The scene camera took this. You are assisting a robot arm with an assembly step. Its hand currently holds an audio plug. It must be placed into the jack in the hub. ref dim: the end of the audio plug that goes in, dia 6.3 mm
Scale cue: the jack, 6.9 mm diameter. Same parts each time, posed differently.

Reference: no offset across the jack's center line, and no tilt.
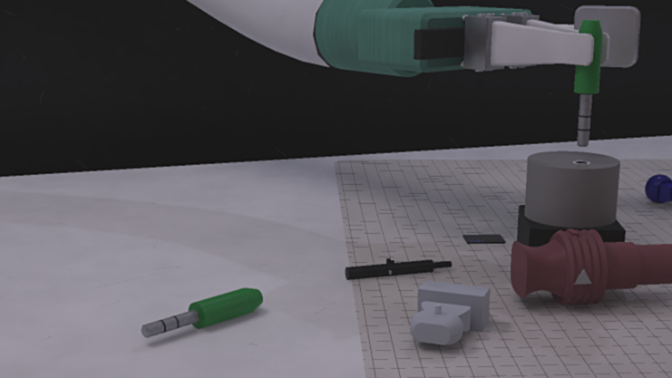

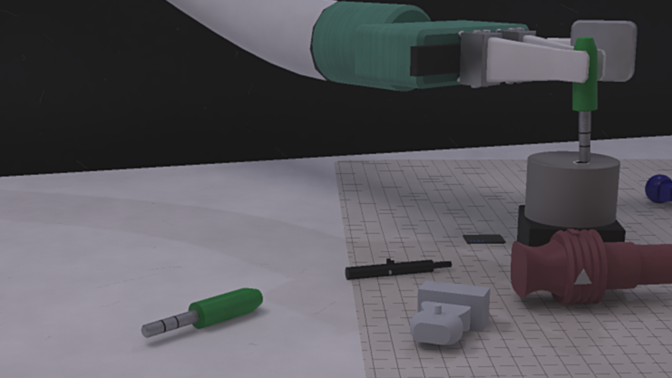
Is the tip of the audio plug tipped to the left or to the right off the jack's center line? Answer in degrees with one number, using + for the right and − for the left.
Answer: 4

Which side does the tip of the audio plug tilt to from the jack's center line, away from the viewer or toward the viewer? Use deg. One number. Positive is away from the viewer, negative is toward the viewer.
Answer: 3
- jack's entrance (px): (581, 162)

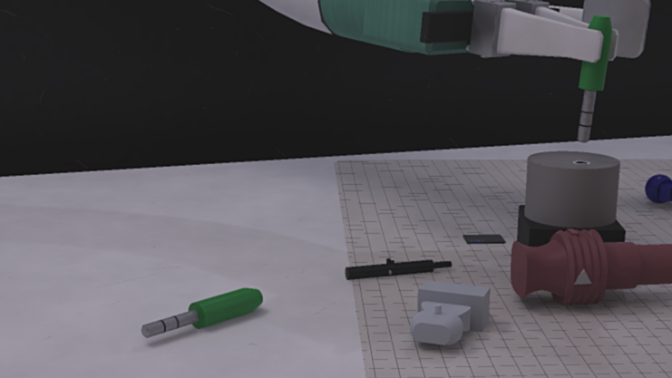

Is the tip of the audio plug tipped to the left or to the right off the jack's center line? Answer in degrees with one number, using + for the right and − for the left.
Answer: -5

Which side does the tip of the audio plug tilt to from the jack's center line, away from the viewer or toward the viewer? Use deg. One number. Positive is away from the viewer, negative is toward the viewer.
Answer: 3
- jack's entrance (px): (581, 162)

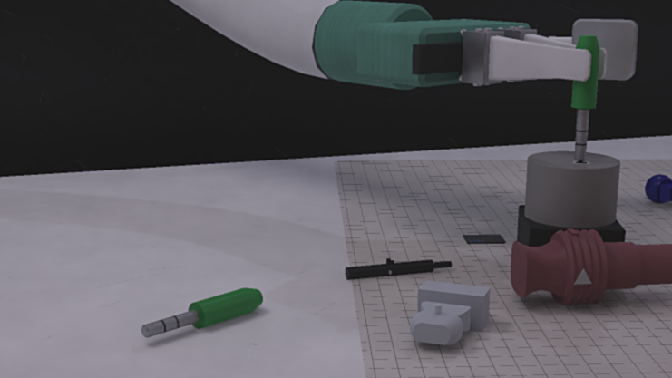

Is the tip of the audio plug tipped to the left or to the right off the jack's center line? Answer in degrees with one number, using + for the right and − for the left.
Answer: 0

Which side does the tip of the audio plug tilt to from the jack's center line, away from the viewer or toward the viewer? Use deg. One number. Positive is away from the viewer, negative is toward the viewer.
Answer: 0
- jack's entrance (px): (581, 162)

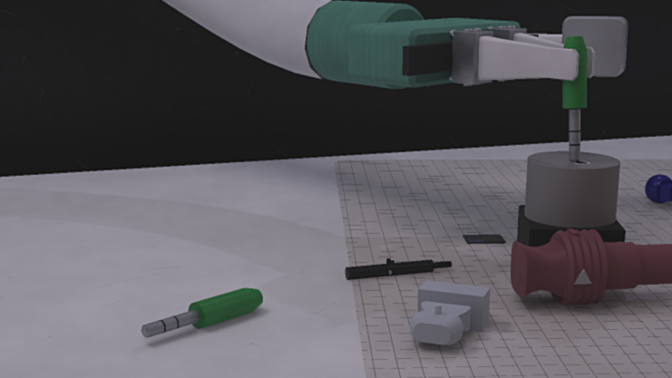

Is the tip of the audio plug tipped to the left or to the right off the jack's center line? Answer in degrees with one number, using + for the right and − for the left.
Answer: 4

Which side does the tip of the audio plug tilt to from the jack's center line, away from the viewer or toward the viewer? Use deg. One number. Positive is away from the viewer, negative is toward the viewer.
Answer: -5
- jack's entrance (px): (581, 162)

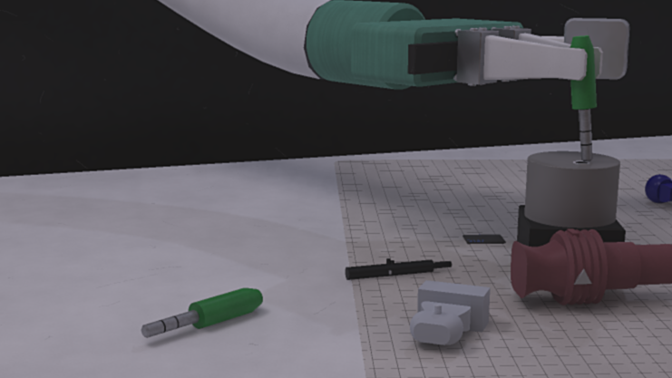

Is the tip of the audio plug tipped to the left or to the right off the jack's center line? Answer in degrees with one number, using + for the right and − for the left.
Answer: 7
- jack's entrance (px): (581, 162)

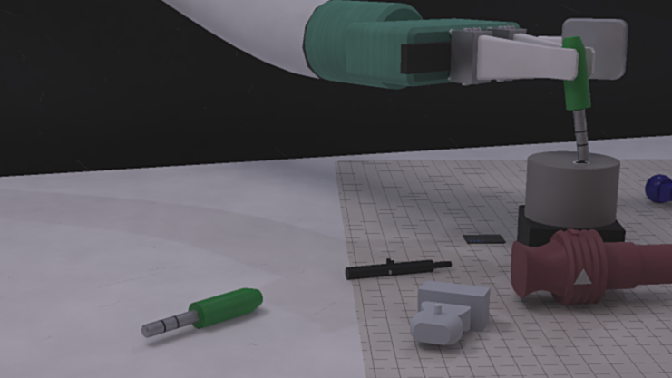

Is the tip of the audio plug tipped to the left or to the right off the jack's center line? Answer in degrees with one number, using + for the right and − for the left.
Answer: 9

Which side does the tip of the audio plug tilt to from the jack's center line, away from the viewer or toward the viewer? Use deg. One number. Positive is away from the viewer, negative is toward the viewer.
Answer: 0
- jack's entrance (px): (581, 162)

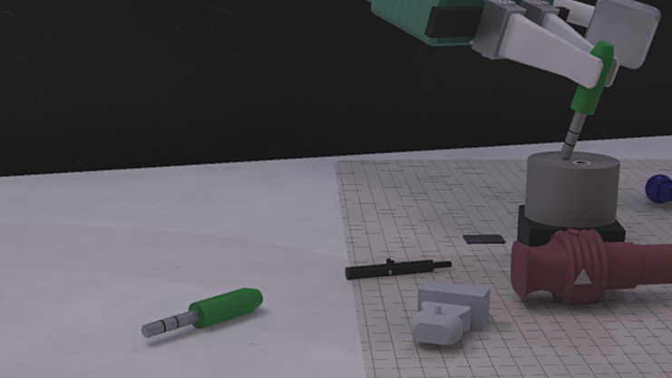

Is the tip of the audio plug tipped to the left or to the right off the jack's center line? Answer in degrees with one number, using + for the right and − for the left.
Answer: -15

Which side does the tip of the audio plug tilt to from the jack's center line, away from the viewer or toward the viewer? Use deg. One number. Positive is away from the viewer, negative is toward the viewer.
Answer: 10
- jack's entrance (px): (581, 162)
